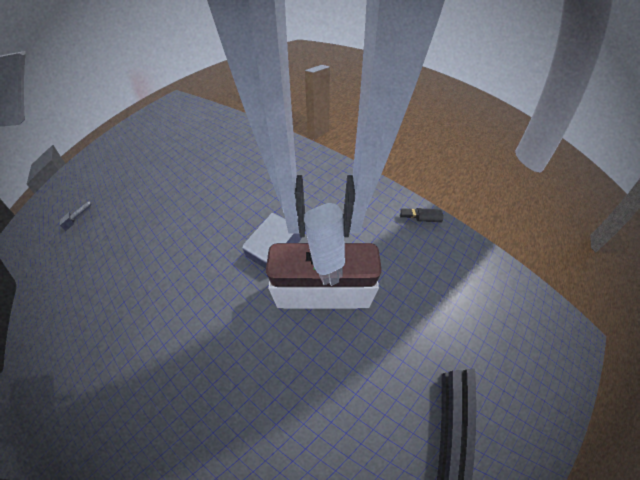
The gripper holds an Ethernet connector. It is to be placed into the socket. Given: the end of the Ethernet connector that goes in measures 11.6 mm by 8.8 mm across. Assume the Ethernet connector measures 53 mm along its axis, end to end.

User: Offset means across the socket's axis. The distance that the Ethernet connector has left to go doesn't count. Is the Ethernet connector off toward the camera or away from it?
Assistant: toward

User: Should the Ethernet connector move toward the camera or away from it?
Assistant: away

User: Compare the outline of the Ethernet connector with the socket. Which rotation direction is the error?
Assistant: Counterclockwise

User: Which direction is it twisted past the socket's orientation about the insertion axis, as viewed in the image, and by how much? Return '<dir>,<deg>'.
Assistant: counterclockwise,25

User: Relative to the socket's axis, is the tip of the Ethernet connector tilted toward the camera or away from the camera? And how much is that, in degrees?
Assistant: toward, 1°

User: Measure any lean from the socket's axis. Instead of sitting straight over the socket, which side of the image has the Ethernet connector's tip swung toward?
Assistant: Right

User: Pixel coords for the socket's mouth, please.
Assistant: (315, 256)

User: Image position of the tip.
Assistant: (331, 276)

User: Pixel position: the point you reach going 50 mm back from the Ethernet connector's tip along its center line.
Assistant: (323, 219)

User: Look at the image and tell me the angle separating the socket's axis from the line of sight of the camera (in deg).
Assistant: 31°

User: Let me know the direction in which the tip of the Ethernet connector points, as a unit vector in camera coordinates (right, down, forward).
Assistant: [0.10, 0.58, 0.81]

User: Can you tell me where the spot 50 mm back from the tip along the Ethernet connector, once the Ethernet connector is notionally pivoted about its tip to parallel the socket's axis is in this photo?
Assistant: (334, 221)

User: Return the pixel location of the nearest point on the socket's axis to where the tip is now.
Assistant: (314, 248)

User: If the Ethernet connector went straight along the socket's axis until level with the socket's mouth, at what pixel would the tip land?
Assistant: (330, 283)

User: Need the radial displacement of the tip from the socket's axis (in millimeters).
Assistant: 21.0 mm
